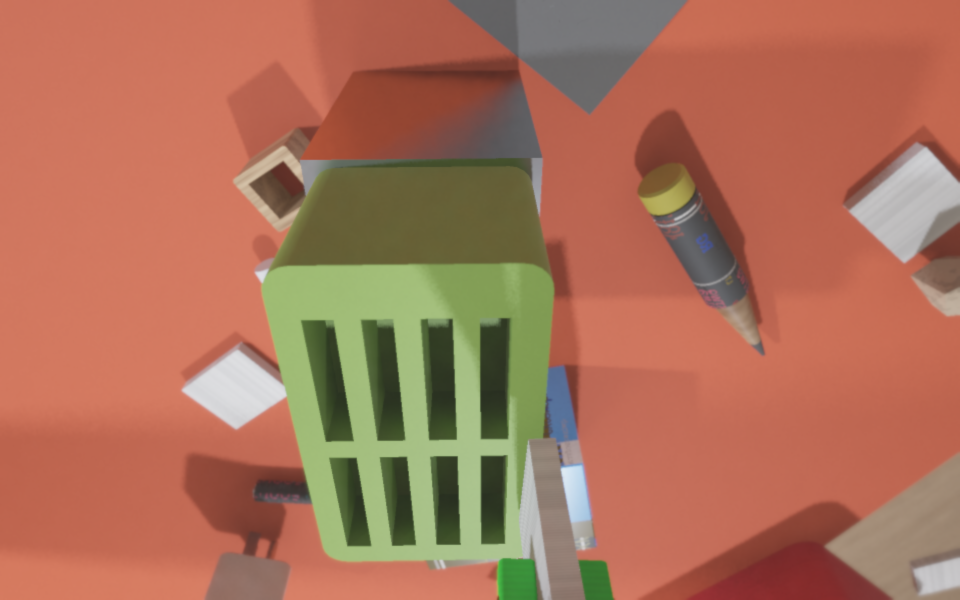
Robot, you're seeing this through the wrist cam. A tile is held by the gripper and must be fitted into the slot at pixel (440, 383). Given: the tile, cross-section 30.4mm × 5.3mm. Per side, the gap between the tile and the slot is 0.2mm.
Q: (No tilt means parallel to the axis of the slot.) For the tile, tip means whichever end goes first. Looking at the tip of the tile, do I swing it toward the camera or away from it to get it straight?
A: Away
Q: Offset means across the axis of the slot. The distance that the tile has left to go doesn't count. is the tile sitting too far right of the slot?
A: yes
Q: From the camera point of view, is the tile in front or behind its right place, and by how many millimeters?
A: Behind, 25.6 mm
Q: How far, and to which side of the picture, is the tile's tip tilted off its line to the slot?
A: 2° to the left
